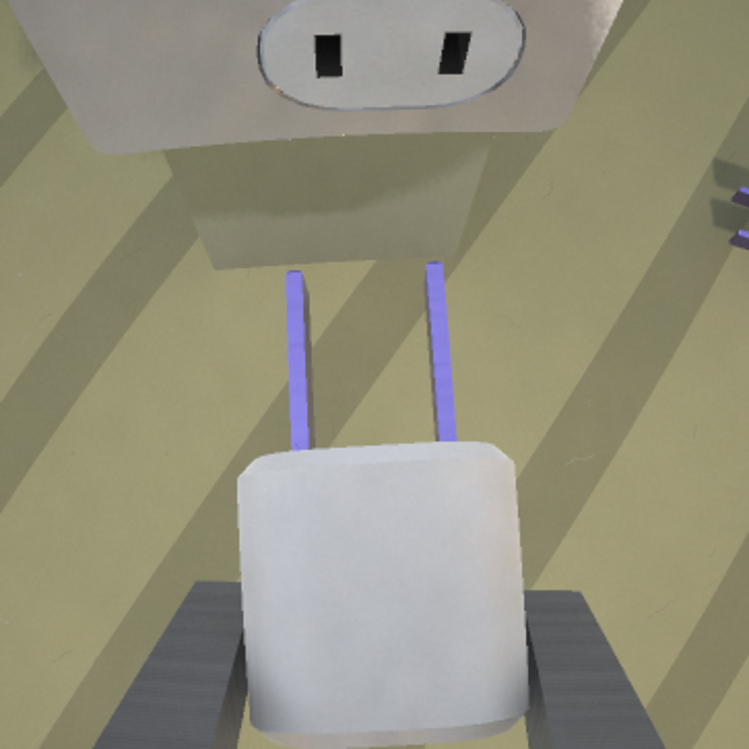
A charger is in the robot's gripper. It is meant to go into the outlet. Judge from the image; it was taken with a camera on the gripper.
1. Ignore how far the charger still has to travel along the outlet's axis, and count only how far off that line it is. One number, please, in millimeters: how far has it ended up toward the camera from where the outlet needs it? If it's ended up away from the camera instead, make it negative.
-3.3 mm

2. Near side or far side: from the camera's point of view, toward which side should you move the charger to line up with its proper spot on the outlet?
Near side

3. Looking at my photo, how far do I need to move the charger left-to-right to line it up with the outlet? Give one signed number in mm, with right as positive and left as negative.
+4.2 mm

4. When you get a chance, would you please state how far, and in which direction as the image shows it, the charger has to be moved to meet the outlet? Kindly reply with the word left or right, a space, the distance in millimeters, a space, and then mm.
right 4.2 mm

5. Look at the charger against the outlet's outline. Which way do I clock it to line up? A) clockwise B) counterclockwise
A

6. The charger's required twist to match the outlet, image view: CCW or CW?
CW

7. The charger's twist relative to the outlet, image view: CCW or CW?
CCW
